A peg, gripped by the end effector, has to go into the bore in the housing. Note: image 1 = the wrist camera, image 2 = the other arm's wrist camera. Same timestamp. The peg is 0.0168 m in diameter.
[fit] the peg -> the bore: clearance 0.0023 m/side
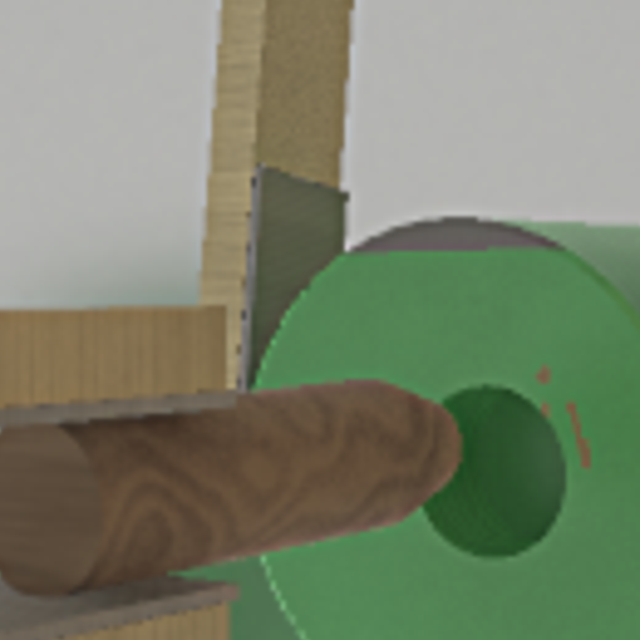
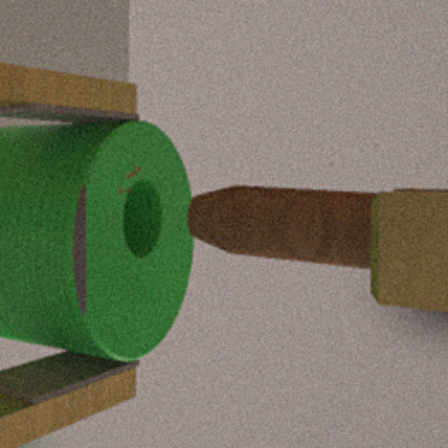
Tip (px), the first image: (421, 444)
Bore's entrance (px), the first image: (487, 472)
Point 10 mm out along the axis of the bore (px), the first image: (444, 478)
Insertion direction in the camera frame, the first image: [0.65, -0.03, 0.76]
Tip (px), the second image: (195, 216)
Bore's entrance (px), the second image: (143, 218)
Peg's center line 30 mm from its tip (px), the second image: (318, 226)
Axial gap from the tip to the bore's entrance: 17.7 mm
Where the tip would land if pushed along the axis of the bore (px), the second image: (134, 213)
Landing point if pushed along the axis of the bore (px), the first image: (499, 434)
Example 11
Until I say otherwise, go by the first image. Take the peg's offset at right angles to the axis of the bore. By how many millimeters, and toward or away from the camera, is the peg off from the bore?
2.4 mm toward the camera.
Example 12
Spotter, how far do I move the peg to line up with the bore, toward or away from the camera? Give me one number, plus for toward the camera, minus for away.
-2.4 mm
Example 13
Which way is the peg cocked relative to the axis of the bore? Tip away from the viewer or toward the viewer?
Toward
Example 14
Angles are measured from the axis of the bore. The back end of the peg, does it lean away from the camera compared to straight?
Yes
